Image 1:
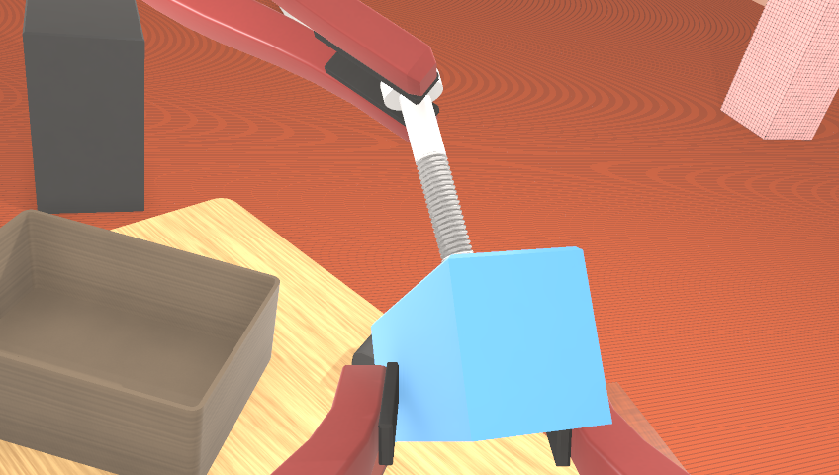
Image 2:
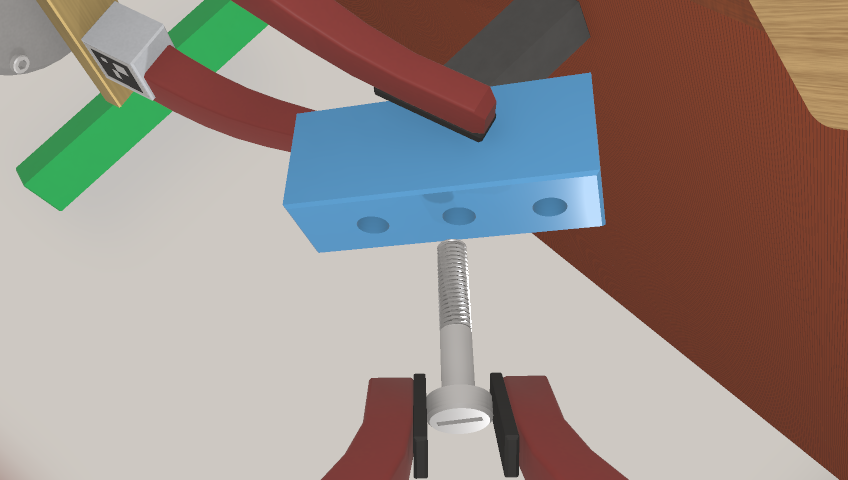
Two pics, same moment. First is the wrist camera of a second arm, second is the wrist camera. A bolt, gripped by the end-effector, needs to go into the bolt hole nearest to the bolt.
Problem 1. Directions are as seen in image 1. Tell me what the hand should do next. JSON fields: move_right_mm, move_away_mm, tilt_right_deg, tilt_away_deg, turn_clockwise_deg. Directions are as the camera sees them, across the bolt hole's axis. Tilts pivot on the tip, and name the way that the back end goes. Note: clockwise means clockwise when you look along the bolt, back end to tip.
{"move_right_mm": -2.1, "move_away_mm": 1.2, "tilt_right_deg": 7, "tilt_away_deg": -3, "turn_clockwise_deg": 0}
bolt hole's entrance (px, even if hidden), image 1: (450, 294)
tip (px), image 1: (458, 259)
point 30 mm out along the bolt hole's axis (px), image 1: (430, 135)
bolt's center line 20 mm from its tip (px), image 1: (430, 156)
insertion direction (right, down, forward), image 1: [0.12, 0.97, -0.23]
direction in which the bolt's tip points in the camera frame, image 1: [0.24, 0.93, -0.28]
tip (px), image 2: (451, 247)
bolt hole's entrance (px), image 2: (459, 216)
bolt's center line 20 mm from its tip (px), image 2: (455, 335)
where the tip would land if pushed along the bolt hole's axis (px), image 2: (452, 221)
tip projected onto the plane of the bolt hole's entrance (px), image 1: (462, 292)
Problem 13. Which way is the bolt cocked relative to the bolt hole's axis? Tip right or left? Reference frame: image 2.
left
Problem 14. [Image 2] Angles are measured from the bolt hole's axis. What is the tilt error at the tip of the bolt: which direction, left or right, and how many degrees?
Left, 3°
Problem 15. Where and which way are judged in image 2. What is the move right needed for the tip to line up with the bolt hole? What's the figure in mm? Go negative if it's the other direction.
1.3
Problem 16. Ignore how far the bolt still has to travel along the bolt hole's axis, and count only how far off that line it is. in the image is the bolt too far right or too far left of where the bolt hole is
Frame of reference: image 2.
too far left
